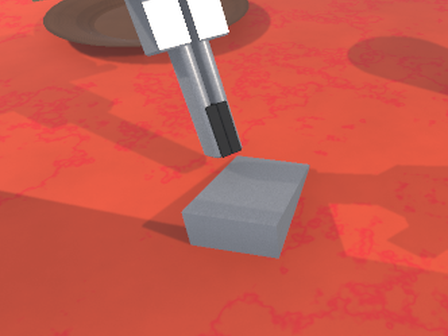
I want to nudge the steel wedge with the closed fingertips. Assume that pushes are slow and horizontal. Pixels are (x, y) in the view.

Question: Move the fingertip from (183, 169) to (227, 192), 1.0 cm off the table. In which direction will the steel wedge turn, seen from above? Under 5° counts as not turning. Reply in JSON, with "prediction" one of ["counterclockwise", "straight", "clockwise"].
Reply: {"prediction": "straight"}
